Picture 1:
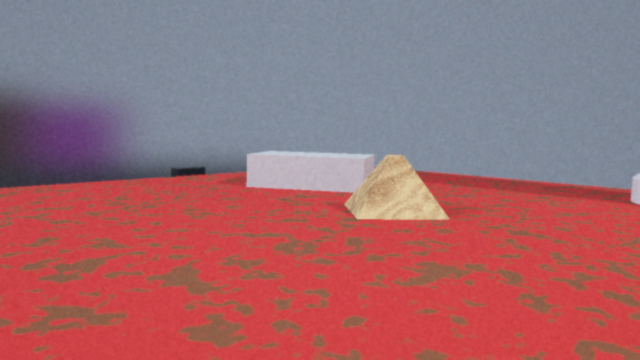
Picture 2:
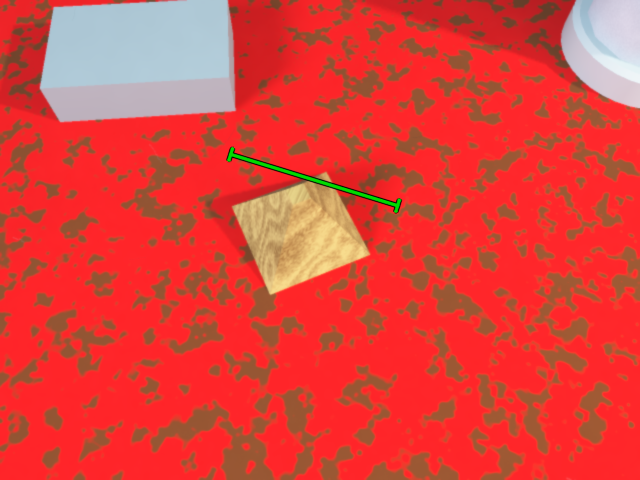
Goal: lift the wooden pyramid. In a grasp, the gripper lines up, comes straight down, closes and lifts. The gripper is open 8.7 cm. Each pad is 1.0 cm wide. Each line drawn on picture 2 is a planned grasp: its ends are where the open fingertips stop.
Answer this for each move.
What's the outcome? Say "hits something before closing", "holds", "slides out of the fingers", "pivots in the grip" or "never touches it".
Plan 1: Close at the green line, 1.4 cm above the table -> slides out of the fingers
